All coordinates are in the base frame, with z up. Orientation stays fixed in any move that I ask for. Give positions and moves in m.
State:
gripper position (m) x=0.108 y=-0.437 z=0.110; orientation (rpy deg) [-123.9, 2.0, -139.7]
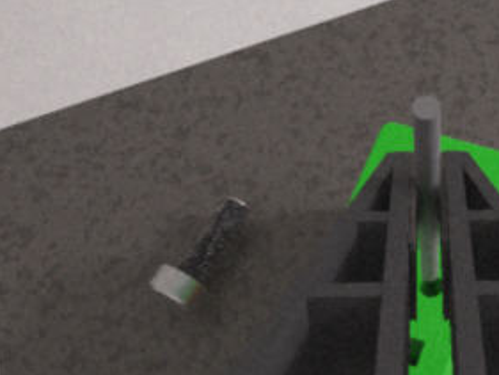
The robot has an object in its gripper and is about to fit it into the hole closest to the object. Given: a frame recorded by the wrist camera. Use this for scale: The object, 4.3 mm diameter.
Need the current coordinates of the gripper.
x=0.108 y=-0.437 z=0.110
